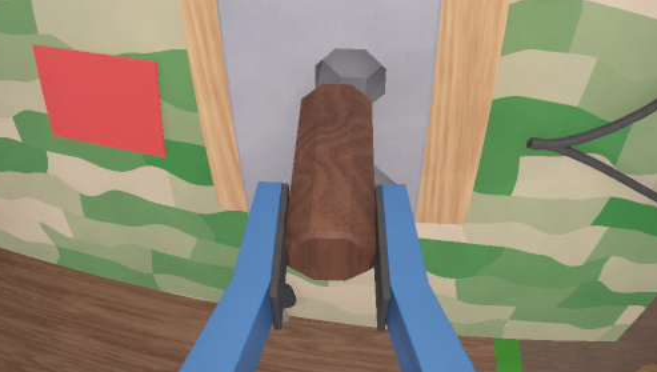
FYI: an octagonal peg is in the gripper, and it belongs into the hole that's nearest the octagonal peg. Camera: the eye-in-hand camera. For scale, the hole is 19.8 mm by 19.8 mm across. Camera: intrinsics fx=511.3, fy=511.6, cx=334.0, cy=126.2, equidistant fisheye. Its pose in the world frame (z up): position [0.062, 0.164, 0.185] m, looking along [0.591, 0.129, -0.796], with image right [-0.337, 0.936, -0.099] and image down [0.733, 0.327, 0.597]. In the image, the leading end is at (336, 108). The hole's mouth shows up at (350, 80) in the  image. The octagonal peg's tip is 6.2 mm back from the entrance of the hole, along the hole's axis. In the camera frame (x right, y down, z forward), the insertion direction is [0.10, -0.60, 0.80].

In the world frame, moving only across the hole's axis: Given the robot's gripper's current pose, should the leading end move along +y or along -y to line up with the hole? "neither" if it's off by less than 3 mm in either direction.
neither
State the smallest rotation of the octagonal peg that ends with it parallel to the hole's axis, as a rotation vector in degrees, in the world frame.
[6, -5, 0]
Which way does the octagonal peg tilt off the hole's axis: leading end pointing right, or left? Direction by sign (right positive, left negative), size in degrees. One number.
-4
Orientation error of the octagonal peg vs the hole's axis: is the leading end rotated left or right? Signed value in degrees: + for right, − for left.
-4
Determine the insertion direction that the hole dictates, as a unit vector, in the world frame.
[0.00, 0.00, -1.00]
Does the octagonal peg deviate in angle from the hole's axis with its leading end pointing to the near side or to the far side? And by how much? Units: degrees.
6 deg to the near side
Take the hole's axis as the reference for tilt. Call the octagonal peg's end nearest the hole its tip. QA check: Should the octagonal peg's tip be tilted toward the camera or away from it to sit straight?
The tip should be tilted 6° away from the camera.
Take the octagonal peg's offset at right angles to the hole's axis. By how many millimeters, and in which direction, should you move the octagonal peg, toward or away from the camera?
6.2 mm toward the camera
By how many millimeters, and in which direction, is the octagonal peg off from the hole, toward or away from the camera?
6.2 mm away from the camera
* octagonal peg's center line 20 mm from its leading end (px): (334, 161)
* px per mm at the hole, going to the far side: 3.0
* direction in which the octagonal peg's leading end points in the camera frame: [0.03, -0.69, 0.73]
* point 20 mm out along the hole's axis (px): (344, 122)
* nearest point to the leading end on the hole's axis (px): (348, 91)
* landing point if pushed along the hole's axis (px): (338, 96)
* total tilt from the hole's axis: 7 deg
